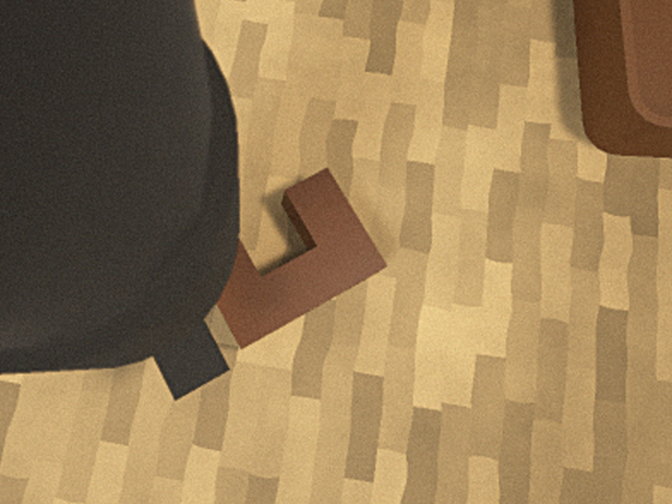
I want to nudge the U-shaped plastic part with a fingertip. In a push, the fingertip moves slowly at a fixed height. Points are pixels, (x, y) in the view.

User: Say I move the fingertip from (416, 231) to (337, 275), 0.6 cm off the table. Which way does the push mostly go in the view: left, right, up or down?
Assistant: left

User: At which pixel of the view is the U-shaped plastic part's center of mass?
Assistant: (287, 265)

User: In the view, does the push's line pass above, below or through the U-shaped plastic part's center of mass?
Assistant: Below it

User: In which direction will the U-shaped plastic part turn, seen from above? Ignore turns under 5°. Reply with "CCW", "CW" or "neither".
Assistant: CW
